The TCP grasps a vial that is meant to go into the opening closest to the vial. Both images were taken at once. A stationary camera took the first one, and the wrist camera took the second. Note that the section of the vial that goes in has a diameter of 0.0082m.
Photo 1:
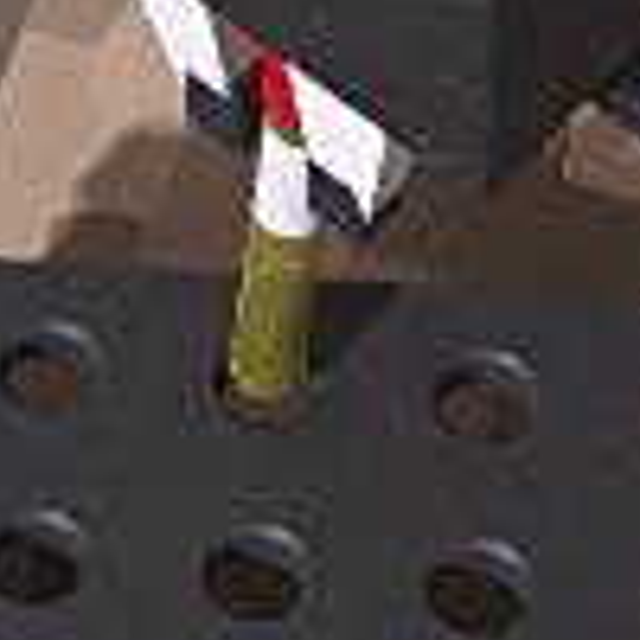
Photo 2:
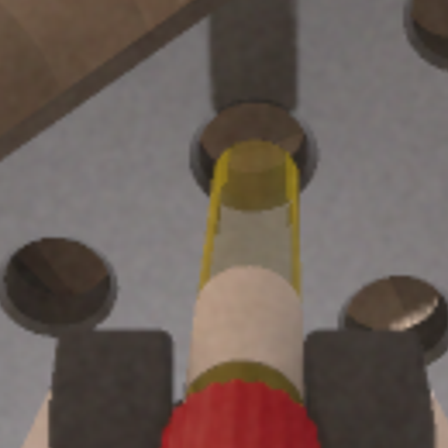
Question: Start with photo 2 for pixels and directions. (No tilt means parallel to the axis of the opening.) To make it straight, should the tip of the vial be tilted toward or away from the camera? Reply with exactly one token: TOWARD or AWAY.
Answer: TOWARD

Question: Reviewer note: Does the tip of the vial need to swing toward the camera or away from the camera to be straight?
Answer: The tip needs to swing 9° toward the camera.

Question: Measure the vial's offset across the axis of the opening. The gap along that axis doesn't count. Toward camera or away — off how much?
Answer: 1 mm away from the camera.

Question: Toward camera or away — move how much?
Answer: 1 mm toward the camera.

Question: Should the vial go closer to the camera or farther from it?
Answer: Closer

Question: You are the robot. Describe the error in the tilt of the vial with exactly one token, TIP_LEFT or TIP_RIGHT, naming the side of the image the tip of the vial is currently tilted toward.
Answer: TIP_RIGHT

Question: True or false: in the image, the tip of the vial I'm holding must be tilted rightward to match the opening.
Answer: False
